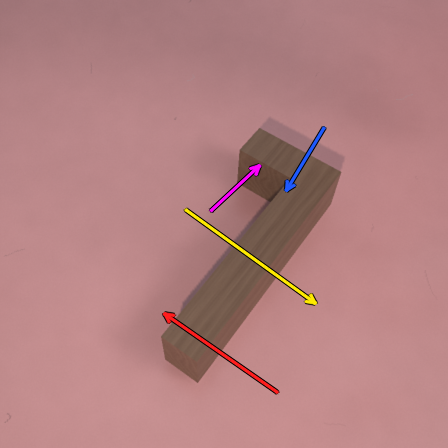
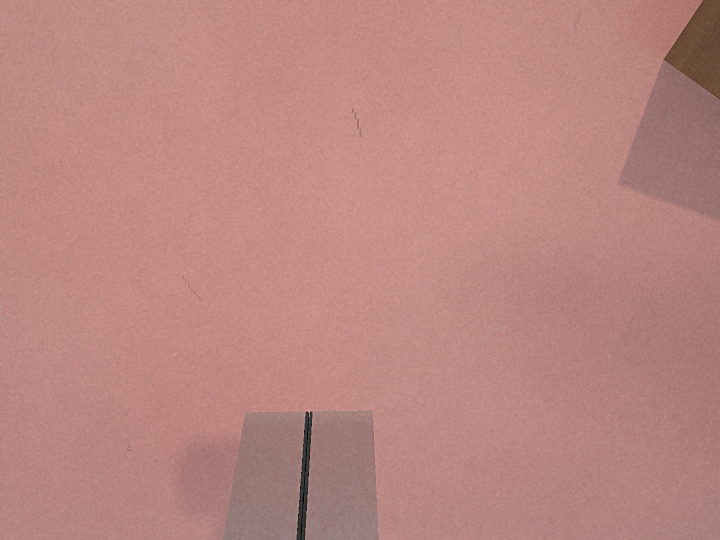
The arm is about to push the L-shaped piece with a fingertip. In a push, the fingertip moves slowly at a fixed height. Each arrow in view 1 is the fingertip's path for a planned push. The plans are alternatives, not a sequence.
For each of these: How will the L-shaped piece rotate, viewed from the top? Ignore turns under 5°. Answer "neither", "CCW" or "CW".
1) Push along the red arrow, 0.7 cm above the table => CW
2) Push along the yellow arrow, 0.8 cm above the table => CCW
